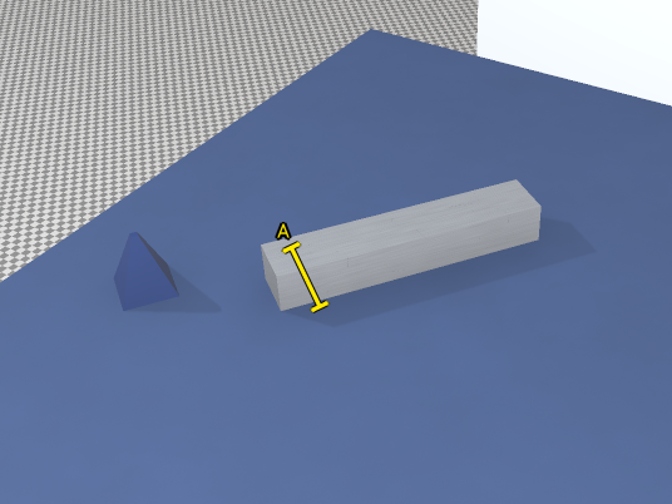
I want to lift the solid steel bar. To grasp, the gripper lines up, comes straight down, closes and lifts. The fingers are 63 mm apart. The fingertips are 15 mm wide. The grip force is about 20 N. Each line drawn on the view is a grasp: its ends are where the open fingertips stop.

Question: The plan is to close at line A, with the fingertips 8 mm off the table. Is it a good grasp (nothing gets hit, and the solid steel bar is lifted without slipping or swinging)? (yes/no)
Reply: no
